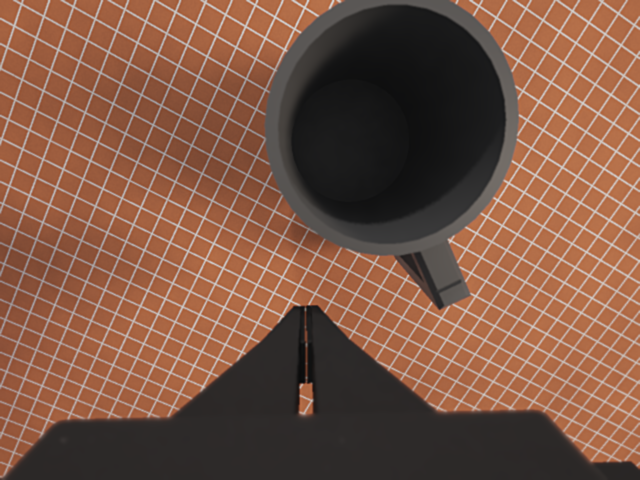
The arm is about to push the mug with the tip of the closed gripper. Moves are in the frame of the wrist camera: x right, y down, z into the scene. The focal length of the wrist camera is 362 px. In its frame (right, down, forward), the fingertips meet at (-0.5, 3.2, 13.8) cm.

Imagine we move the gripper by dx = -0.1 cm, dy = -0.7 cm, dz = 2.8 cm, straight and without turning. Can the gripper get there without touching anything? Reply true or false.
true

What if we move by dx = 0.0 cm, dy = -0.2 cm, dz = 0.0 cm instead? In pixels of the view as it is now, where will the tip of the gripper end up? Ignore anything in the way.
(305, 317)

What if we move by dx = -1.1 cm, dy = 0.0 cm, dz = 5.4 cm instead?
(289, 299)

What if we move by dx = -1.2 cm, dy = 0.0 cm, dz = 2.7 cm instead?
(282, 309)

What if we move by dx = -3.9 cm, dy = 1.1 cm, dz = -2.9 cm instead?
(172, 380)
